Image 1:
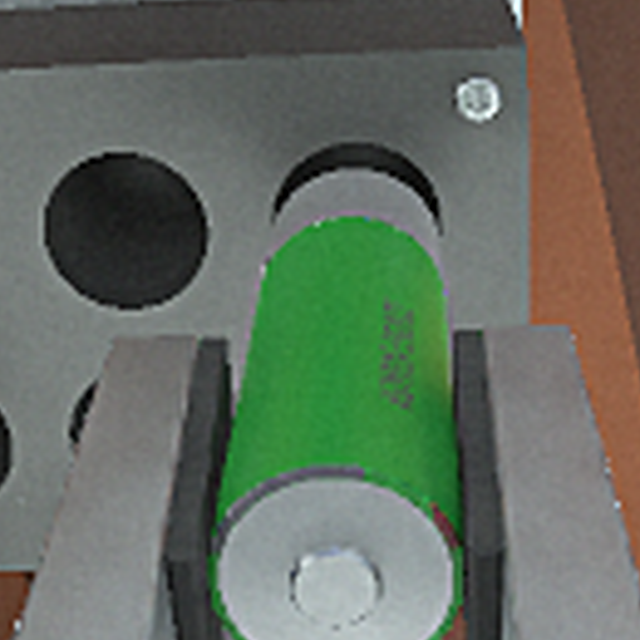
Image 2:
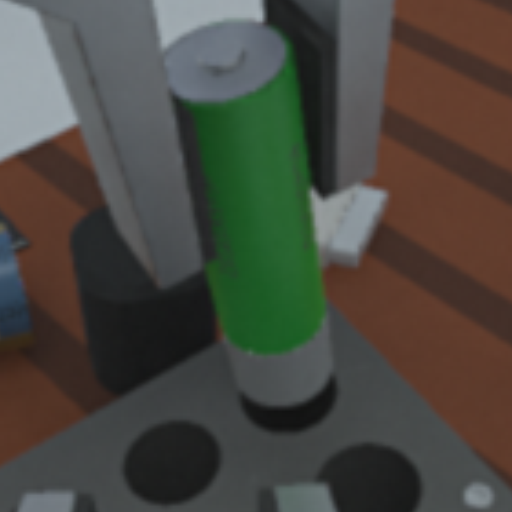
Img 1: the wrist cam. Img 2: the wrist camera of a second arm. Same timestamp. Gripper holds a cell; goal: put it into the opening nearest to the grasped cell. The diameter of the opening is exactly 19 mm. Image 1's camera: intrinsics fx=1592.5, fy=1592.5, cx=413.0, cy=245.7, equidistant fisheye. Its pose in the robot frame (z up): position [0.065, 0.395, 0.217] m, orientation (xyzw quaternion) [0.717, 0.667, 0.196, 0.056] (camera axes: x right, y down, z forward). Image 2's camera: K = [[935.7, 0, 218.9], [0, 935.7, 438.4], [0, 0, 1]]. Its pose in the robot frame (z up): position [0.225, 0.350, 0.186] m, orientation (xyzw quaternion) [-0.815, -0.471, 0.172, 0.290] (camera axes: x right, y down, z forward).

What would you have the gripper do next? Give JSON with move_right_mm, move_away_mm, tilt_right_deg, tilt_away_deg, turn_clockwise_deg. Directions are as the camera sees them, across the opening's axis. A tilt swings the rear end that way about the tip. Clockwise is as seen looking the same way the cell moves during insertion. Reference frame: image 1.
{"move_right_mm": 0.0, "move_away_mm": 0.0, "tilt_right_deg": 0, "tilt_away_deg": 0, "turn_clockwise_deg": 0}
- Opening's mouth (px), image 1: (356, 223)
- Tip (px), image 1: (355, 249)
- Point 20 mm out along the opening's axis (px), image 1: (353, 291)
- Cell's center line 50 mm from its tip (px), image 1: (341, 477)
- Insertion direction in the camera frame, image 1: [-0.02, -0.36, 0.93]
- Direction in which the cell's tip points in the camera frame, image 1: [-0.01, -0.35, 0.94]
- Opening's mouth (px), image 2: (288, 393)
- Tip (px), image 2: (283, 367)
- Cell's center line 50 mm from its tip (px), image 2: (240, 152)
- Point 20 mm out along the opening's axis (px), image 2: (275, 326)
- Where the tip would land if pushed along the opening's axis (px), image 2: (288, 393)
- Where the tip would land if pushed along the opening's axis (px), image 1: (356, 223)
